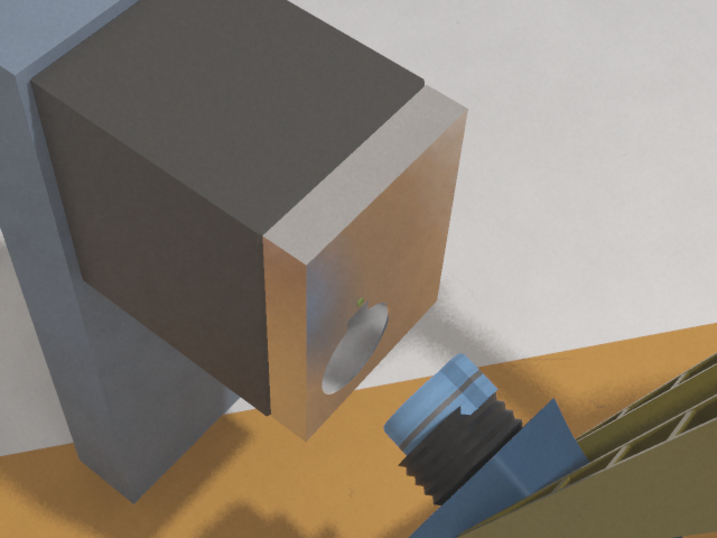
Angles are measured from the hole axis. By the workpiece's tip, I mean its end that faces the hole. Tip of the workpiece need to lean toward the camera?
No
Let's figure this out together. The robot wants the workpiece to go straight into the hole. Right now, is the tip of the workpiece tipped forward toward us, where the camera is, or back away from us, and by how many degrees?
Forward toward us, 10 degrees.
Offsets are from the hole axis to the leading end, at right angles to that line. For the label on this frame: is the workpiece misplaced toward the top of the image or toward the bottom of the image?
Bottom
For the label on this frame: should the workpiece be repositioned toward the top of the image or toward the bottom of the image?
Top
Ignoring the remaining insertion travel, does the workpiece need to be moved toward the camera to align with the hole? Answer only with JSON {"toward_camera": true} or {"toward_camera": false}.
{"toward_camera": true}
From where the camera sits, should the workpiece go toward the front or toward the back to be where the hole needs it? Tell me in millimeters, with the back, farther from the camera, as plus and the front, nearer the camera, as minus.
-12.1 mm
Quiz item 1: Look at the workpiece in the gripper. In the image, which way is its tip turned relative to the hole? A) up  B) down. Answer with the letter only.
A
